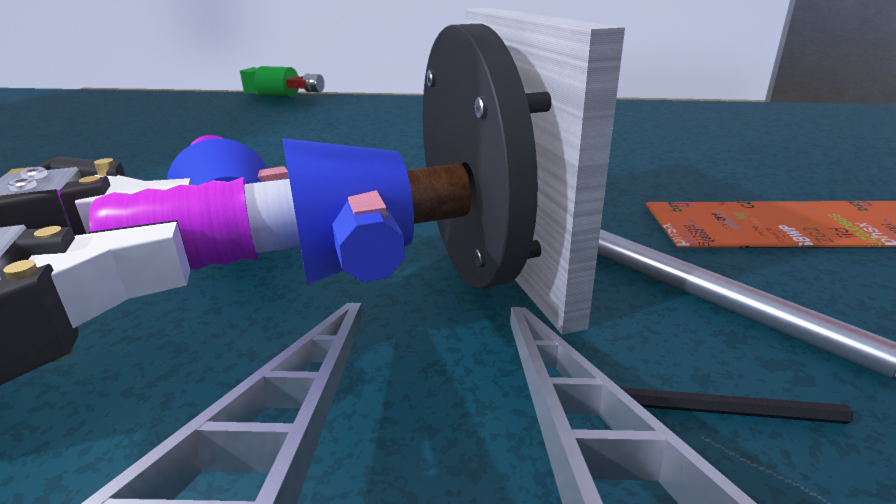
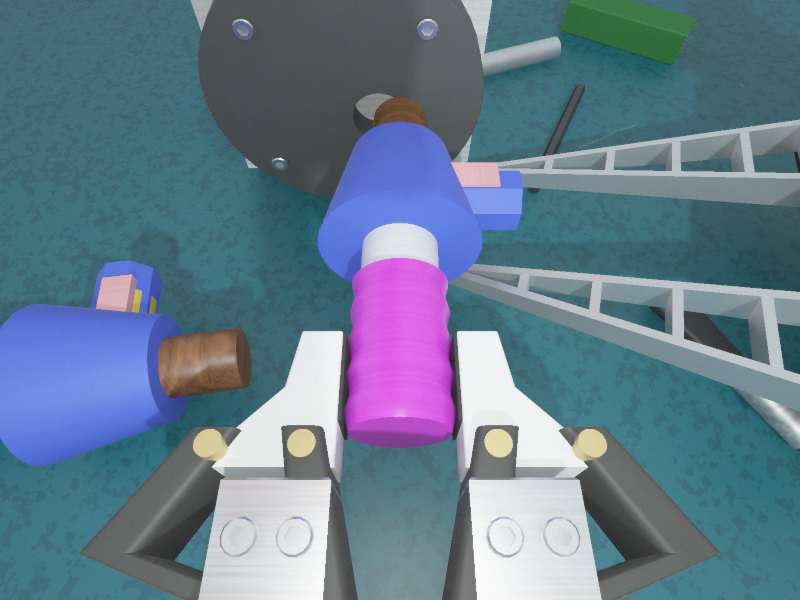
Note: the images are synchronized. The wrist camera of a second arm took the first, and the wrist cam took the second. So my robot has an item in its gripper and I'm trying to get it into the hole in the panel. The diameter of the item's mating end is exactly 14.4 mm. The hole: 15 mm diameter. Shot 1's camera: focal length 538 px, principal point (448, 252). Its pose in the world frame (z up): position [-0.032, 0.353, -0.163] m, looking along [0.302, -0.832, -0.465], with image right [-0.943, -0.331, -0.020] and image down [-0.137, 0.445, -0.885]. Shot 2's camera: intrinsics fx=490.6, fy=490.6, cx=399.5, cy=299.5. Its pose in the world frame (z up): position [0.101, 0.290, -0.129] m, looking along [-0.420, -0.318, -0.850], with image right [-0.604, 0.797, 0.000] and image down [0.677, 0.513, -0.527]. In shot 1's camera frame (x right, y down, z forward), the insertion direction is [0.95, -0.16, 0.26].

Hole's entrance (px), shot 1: (467, 188)
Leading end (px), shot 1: (462, 190)
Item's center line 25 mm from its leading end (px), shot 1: (372, 202)
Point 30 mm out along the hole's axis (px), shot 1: (363, 202)
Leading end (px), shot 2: (400, 118)
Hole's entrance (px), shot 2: (379, 117)
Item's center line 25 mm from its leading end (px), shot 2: (400, 184)
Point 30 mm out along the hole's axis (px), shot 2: (376, 195)
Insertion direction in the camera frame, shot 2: [0.00, -0.85, 0.53]
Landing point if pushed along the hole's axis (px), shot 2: (400, 110)
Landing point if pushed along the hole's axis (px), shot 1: (474, 188)
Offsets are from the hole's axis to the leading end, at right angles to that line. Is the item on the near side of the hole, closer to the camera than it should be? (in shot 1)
Yes
